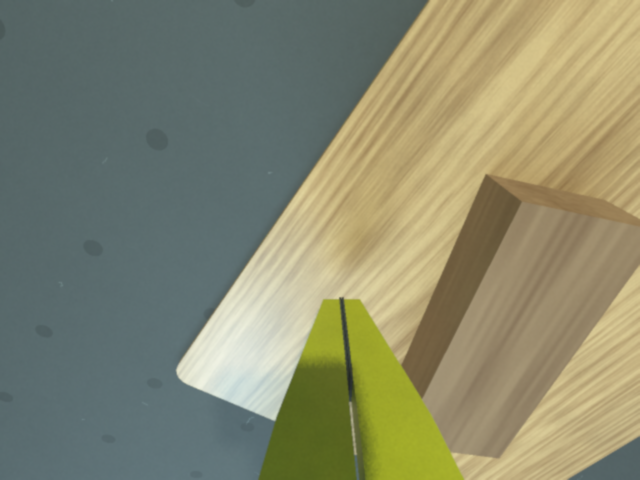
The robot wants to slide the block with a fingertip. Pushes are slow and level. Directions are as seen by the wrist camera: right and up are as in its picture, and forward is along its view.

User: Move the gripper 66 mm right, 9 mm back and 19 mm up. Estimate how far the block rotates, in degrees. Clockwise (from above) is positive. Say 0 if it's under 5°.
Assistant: 27
